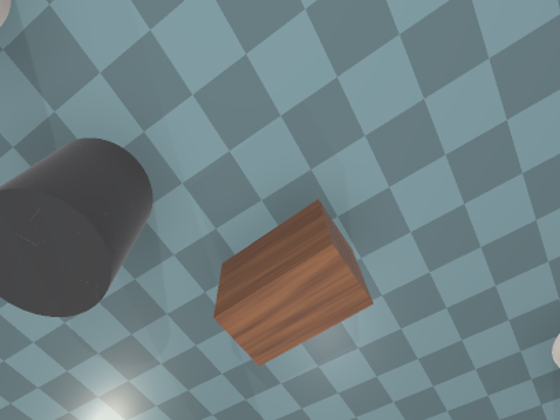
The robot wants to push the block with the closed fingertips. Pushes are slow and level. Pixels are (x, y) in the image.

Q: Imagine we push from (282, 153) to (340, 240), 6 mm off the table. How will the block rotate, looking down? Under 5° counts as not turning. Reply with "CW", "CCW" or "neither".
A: CW
